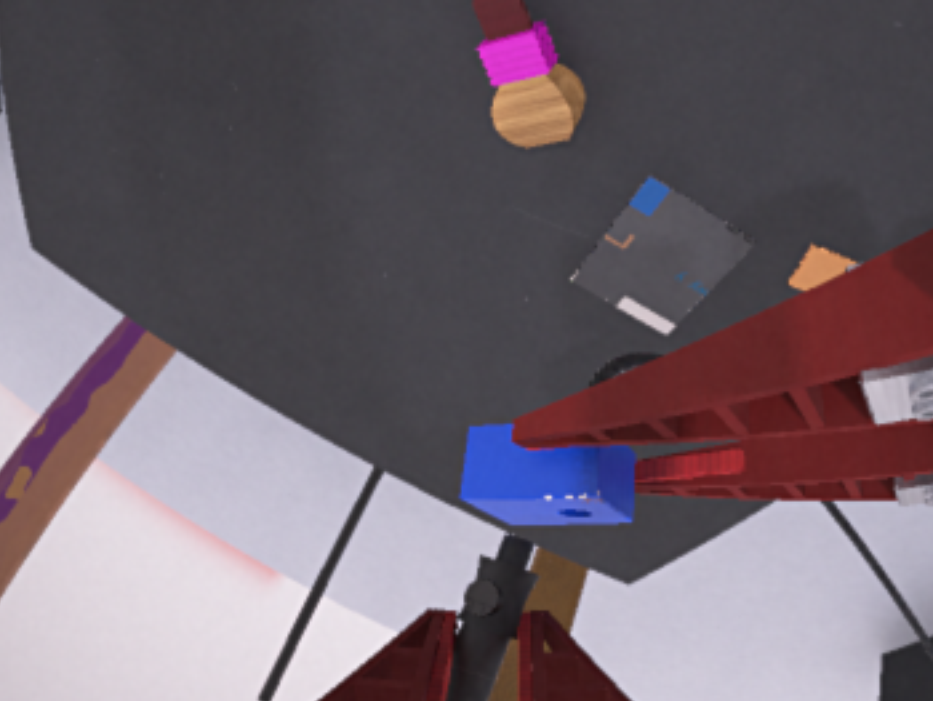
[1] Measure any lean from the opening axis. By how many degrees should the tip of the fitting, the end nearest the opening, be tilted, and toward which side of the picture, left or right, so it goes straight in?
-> 14° to the left
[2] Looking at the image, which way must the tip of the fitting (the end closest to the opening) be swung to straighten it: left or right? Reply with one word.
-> left
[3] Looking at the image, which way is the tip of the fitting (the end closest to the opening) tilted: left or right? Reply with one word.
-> right
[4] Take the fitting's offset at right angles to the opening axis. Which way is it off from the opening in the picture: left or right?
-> Left
